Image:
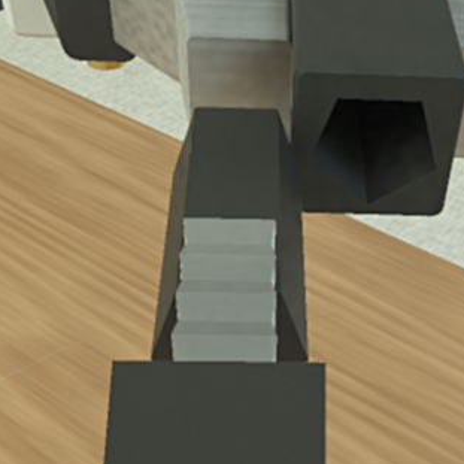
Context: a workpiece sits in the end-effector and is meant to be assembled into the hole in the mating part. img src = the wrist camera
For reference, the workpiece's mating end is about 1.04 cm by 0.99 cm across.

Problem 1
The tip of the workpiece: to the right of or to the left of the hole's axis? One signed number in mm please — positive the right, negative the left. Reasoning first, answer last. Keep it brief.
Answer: Leading end at (237, 153), hole at (373, 149)
Gap along the axis ≈ 0.5 mm
Pushed straight in, it lands at (237, 149)
Its miss has a component of 136.5 px to the left
Scale that way ≈ 12.31 px/mm
Offset = 136.5 / 12.31 = 11.1 mm
Answer: -11.1
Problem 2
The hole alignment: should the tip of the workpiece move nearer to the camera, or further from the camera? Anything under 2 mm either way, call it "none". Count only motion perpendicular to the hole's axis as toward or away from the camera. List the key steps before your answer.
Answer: Leading end at (237, 153), hole at (373, 149)
Gap along the axis ≈ 0.5 mm
Pushed straight in, it lands at (237, 149)
Its miss has a component of 2.7 px nearer to the camera
Scale that way ≈ 10.4 px/mm
Offset = 2.7 / 10.4 = 0.3 mm
Answer: none
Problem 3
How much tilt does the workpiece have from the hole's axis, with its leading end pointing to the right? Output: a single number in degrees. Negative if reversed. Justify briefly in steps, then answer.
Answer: Leading end at (237, 153)
20 mm back along its center line: (230, 329)
If it were straight, that would be at (224, 330)
The difference has a component of 5.3 px to the right
At about 15.32 px/mm, that's 5.3 / 15.32 = 0.3 mm
Its rear end leans asin(0.3 / 20) = 1° that way, so its leading end points to the left
Answer: -1
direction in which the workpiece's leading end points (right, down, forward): [-0.03, -0.72, 0.70]
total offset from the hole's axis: 11.1 mm
